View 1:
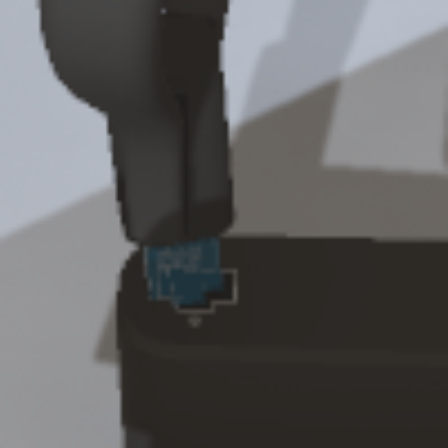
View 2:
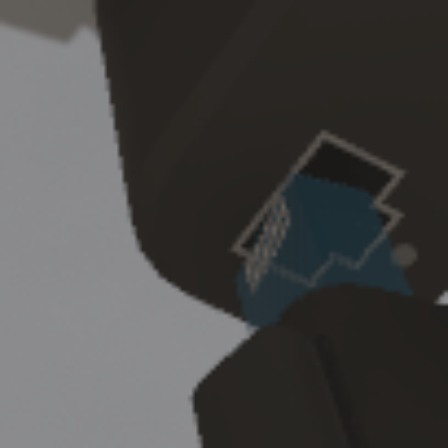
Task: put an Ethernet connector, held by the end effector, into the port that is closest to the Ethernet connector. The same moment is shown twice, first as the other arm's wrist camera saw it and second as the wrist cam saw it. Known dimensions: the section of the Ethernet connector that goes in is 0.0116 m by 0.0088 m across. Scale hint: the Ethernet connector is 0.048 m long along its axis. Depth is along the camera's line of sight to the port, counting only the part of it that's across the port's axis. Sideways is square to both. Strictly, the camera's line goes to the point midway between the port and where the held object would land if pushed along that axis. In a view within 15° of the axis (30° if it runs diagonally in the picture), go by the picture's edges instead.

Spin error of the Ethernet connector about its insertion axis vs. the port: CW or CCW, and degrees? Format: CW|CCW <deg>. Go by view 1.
CCW 12

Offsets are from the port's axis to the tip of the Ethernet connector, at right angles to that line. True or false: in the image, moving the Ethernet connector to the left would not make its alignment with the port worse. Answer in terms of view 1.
False

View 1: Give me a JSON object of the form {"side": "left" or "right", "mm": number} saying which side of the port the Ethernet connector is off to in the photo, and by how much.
{"side": "left", "mm": 2.3}
